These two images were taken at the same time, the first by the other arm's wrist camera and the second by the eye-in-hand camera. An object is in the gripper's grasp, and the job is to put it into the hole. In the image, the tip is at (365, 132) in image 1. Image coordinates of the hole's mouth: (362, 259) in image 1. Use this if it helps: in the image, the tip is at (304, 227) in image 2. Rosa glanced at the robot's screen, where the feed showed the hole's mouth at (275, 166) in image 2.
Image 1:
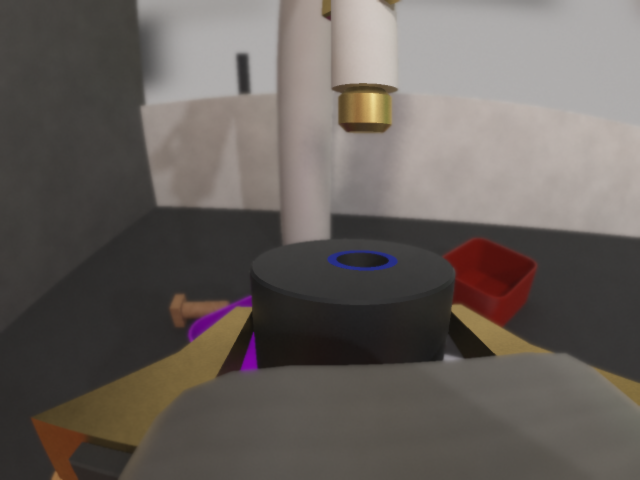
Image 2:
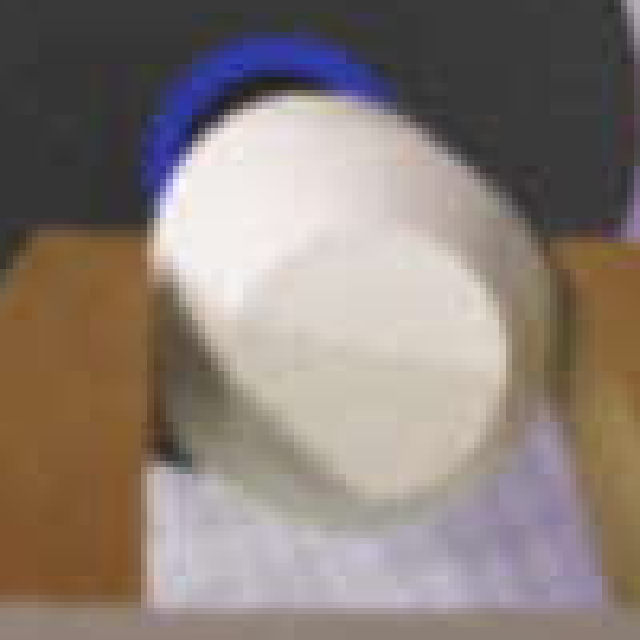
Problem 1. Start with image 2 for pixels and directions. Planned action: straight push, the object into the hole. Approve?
Yes. It's lined up and straight, so push it straight in.
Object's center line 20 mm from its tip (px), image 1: (364, 71)
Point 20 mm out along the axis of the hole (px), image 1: (364, 199)
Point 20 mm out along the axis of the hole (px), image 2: (287, 192)
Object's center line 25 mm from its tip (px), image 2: (327, 278)
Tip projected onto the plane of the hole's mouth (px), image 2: (275, 166)
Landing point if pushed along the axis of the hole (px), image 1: (362, 259)
